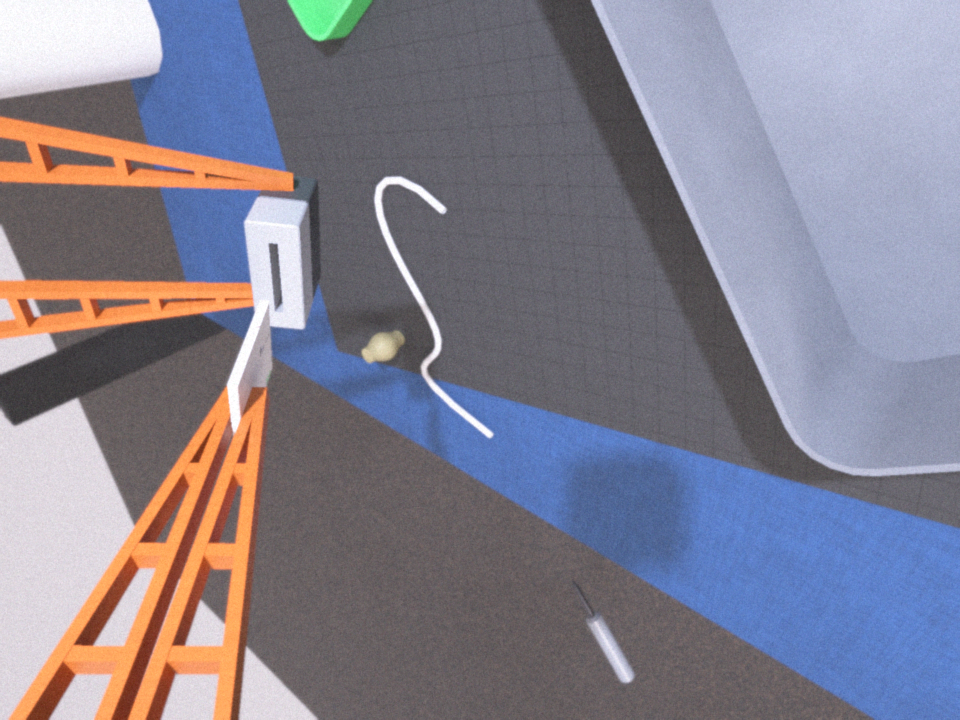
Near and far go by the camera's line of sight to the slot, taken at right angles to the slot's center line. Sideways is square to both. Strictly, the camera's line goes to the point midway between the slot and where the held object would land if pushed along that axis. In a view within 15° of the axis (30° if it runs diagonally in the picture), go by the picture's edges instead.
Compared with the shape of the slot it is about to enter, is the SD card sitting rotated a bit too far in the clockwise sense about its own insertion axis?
Yes
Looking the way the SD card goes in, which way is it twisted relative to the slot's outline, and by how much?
Clockwise, 3°
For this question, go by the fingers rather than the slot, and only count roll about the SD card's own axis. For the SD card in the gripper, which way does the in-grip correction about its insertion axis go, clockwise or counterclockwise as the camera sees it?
counterclockwise
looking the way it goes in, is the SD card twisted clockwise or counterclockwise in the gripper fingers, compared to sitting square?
clockwise
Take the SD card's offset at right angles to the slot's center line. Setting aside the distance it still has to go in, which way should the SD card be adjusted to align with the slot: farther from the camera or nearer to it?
Nearer
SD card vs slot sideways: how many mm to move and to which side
3.0 mm, left
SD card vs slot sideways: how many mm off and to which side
3.0 mm, right
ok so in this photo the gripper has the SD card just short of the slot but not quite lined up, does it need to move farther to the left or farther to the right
farther to the left
